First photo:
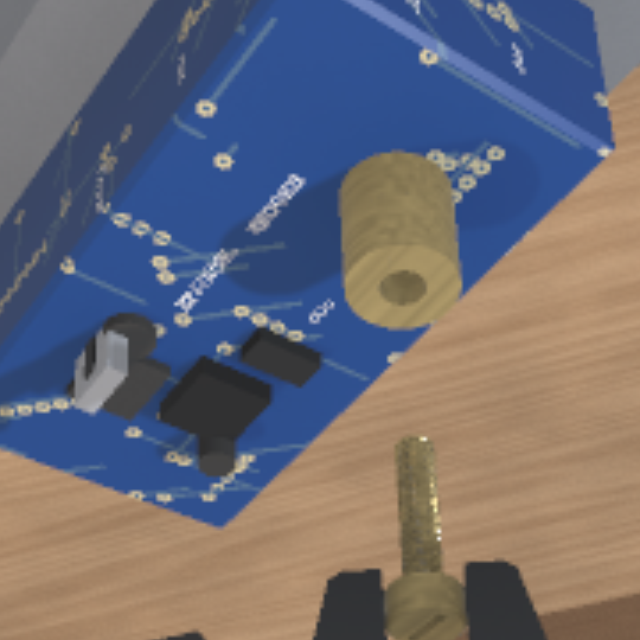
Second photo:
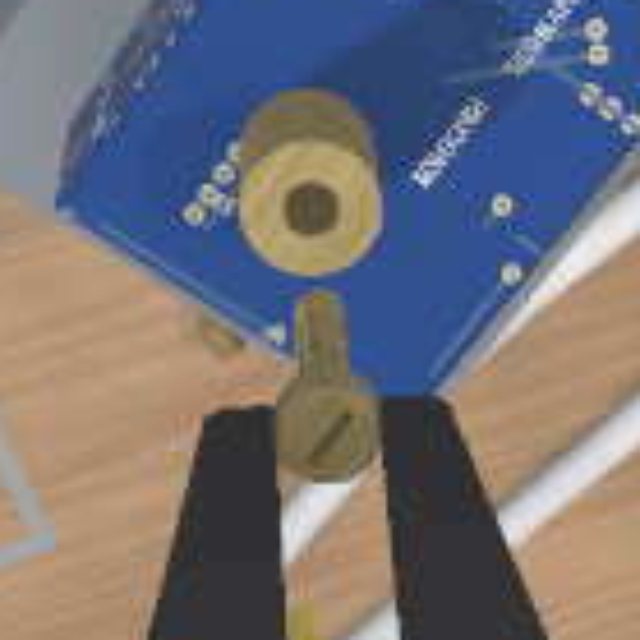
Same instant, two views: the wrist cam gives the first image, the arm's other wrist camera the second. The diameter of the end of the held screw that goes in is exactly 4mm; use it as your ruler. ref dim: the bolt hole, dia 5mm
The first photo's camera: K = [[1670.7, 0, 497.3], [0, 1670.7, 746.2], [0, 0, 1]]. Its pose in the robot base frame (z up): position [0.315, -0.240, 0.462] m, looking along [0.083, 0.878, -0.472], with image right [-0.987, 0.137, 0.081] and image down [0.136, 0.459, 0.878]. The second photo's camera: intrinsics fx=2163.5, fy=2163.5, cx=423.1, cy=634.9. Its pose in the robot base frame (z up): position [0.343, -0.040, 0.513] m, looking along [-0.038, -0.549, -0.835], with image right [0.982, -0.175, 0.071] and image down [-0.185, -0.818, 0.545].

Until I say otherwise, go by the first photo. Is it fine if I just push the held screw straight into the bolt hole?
Yes. It's lined up and straight, so push it straight in.
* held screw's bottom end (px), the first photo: (414, 446)
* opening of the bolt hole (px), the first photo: (403, 288)
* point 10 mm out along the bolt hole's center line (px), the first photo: (408, 361)
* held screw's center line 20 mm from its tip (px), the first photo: (426, 617)
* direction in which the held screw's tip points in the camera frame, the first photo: [-0.08, -0.88, 0.48]
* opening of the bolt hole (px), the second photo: (311, 209)
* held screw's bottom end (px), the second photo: (318, 310)
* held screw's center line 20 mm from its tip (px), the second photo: (328, 431)
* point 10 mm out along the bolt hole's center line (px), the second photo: (314, 255)
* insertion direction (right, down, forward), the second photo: [-0.07, -0.55, 0.84]
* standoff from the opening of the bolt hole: 20.8 mm
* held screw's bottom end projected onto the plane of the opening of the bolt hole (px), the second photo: (311, 209)
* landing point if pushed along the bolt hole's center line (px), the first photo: (403, 288)
